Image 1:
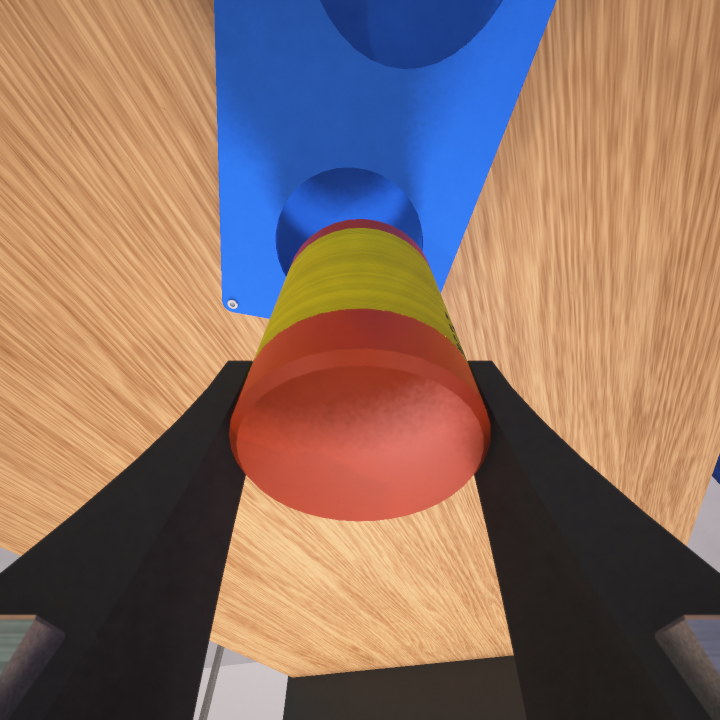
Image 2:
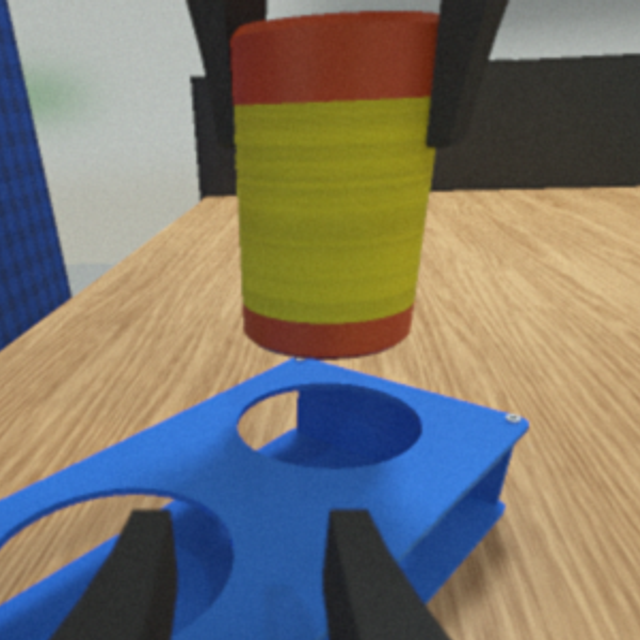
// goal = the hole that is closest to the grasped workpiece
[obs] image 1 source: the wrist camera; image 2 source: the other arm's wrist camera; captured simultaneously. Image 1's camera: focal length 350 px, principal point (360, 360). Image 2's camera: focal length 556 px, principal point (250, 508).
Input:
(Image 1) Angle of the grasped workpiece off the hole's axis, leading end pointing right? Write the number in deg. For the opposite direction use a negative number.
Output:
0
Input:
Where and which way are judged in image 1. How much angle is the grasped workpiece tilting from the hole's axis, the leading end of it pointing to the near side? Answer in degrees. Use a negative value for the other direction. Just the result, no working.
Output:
0
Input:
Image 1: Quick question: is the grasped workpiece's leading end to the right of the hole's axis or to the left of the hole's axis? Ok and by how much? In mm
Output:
Right, 5 mm
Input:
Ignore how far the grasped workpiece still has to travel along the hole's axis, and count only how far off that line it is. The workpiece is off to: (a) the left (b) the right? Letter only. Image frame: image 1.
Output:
b
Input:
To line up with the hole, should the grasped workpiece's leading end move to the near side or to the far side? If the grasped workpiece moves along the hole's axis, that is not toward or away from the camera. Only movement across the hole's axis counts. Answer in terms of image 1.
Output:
Near side
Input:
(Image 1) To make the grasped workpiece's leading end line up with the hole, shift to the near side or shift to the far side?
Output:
Near side
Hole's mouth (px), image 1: (349, 249)
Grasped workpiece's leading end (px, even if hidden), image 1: (360, 291)
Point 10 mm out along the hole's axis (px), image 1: (348, 258)
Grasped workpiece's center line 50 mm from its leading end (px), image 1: (360, 375)
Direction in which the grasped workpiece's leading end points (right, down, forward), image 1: [0.00, -0.61, 0.79]
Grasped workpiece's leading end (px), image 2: (325, 331)
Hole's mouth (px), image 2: (328, 420)
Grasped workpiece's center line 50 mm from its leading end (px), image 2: (333, 154)
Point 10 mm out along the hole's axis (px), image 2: (329, 394)
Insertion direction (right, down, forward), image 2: [0.04, 0.81, 0.59]
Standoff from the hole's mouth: 29 mm
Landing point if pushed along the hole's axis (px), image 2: (321, 411)
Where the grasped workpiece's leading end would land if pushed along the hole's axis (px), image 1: (360, 261)
